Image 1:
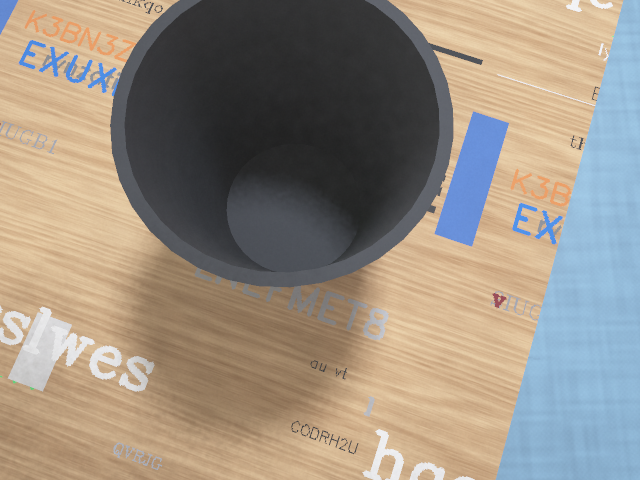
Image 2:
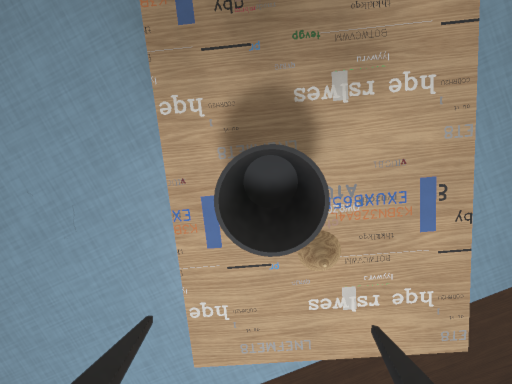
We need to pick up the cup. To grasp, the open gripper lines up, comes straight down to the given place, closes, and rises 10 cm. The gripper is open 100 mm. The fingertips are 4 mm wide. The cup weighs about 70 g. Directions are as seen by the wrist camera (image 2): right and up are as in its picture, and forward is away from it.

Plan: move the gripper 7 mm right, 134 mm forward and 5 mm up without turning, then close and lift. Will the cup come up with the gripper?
No.

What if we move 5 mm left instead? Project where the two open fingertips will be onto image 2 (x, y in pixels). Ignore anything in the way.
[143, 319] and [361, 328]

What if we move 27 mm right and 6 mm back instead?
[209, 324] and [438, 334]

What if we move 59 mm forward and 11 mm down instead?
[180, 302] and [339, 309]
